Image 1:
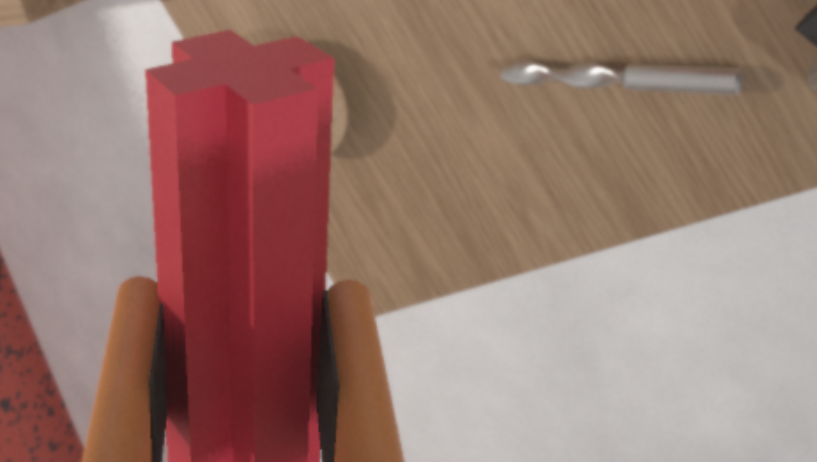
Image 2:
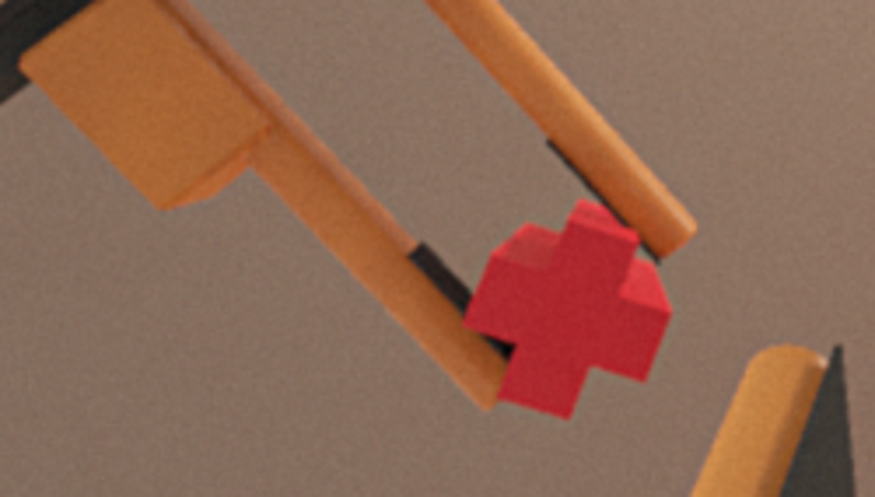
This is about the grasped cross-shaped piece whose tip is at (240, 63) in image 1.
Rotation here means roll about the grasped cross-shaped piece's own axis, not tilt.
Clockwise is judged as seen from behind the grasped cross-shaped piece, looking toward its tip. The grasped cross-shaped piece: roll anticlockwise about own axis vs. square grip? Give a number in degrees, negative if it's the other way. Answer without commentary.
-29

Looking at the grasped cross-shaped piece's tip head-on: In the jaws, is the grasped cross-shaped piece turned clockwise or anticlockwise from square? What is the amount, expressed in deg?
29° anticlockwise

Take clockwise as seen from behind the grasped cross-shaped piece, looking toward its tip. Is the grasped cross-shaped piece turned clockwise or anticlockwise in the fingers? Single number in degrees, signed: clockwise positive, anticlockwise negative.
+29
